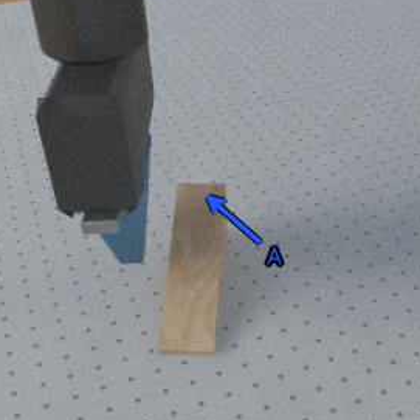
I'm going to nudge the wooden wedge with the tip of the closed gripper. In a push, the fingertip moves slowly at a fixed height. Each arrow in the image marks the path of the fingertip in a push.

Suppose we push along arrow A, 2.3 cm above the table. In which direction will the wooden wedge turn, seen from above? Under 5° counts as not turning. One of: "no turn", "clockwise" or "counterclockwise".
counterclockwise
